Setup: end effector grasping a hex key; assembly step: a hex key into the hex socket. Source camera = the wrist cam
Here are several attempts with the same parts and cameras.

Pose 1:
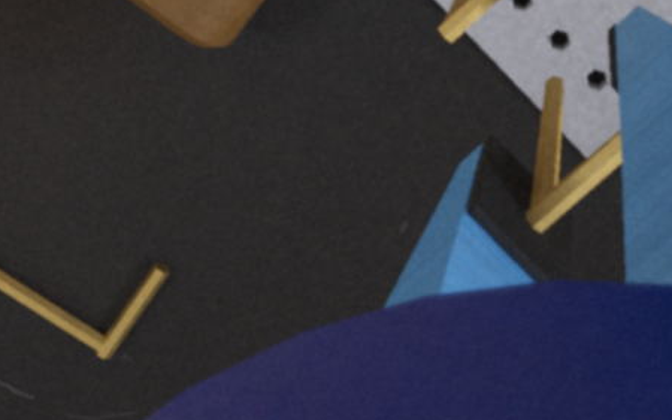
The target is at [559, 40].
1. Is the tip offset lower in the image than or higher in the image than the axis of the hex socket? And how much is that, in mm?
0 mm

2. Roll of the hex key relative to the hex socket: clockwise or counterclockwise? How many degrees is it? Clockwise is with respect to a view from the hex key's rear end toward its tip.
0.0 degrees

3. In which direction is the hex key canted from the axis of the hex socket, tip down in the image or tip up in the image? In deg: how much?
0.0 degrees
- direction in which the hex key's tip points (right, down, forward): [0.00, -0.19, 0.98]

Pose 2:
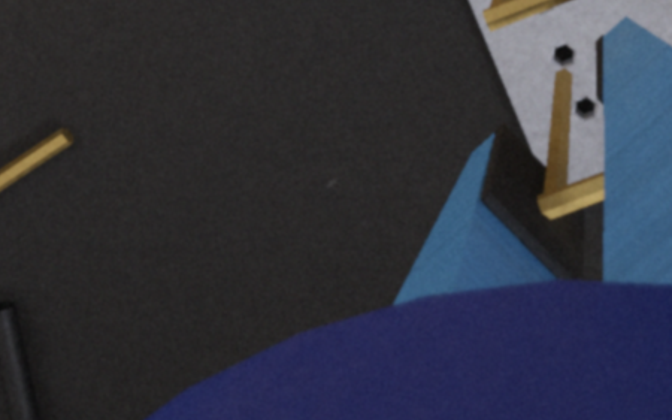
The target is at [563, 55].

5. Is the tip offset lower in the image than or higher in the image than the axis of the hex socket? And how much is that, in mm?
0 mm

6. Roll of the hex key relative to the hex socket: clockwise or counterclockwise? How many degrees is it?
0.0 degrees

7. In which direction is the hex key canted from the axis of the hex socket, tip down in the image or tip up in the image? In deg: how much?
down, 0.1 degrees
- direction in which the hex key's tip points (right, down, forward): [0.00, -0.19, 0.98]

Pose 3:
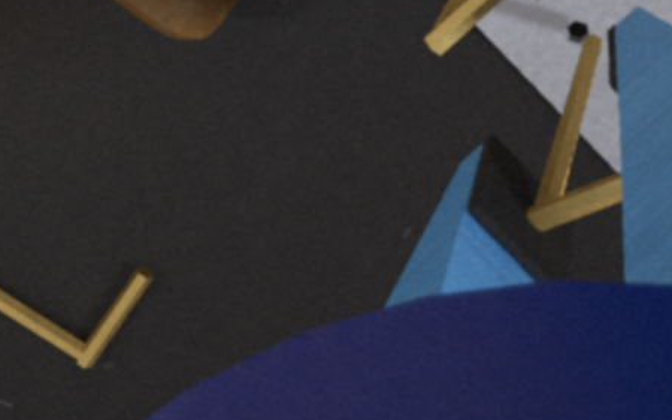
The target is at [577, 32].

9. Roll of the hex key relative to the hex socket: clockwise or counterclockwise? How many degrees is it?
clockwise, 17.1 degrees

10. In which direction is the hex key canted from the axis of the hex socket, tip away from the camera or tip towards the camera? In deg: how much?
towards, 5.1 degrees
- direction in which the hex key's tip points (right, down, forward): [0.11, -0.32, 0.94]

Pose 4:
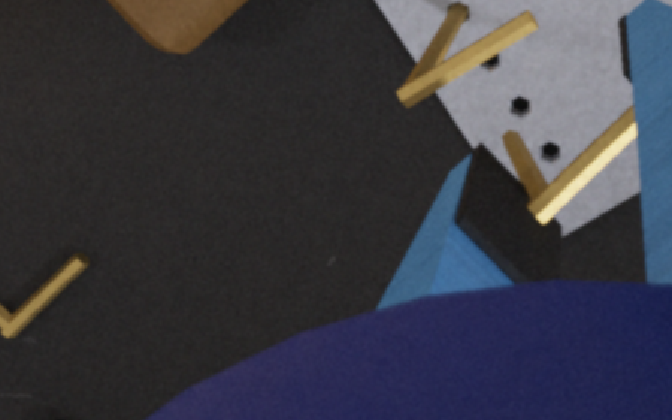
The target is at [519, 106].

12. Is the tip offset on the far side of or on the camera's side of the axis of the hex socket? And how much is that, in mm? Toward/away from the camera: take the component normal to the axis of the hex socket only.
camera's side, 2 mm

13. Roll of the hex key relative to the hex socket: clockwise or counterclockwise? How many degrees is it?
counterclockwise, 10.4 degrees

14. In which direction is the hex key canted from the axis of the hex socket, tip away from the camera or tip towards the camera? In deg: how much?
away, 11.3 degrees
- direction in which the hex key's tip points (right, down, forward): [-0.13, -0.02, 0.99]

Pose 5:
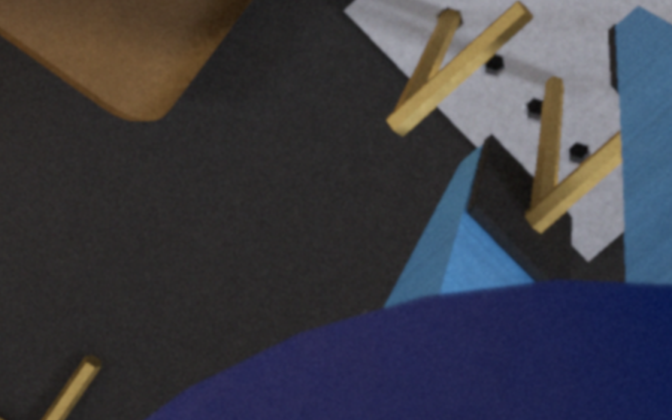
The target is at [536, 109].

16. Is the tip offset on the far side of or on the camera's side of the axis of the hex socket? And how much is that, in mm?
camera's side, 5 mm

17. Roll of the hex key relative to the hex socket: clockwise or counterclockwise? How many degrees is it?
0.0 degrees

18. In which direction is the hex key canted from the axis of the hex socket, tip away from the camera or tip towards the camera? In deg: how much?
0.0 degrees
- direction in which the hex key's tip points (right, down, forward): [0.00, -0.19, 0.98]

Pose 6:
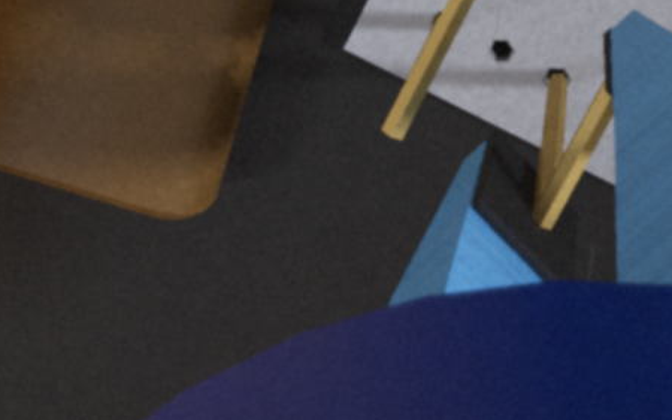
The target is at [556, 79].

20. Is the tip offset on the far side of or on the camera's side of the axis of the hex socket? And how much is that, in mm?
0 mm

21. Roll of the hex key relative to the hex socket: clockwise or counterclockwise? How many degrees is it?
0.0 degrees

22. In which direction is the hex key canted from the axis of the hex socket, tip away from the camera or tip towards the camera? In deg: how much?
0.0 degrees
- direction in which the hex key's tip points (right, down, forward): [0.00, -0.19, 0.98]

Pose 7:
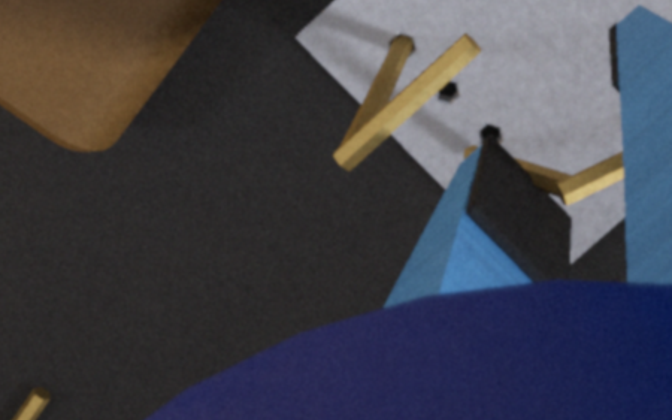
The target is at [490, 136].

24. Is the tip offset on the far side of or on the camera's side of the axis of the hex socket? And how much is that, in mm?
far side, 3 mm

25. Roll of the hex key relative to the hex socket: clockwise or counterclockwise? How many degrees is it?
clockwise, 21.5 degrees

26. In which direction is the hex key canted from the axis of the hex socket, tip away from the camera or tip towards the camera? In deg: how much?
away, 16.7 degrees
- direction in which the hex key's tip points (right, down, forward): [-0.29, 0.05, 0.95]

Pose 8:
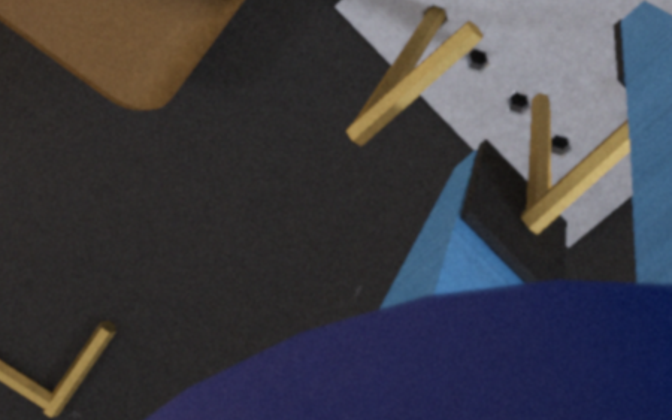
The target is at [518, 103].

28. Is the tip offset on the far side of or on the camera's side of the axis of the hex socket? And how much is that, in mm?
camera's side, 5 mm

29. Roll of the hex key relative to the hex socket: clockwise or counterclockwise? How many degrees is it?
0.0 degrees

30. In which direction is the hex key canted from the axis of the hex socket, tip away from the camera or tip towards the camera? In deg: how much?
away, 6.9 degrees
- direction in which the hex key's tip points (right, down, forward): [-0.03, -0.15, 0.99]
